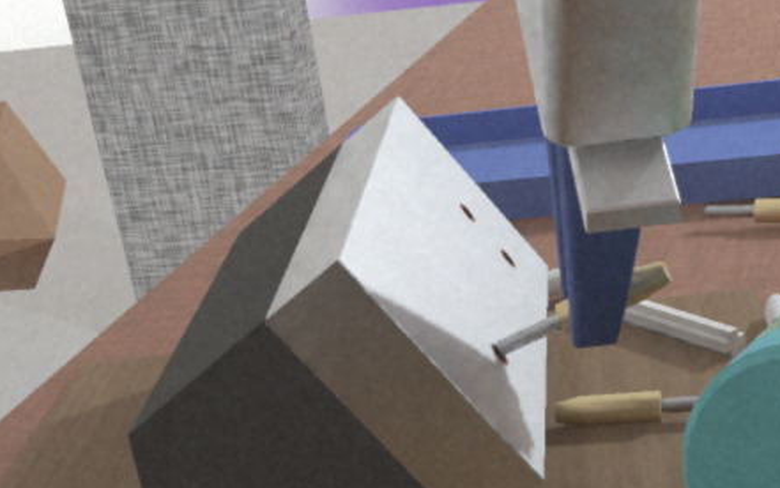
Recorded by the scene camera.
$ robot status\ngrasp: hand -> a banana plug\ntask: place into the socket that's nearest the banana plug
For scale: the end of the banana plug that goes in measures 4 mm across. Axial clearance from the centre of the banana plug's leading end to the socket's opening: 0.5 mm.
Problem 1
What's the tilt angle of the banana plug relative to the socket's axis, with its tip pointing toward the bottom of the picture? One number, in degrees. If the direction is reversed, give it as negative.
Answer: -12
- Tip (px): (498, 349)
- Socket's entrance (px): (499, 354)
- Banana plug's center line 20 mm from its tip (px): (570, 316)
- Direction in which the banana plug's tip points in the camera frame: [-0.85, 0.37, 0.37]
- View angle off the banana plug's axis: 73°
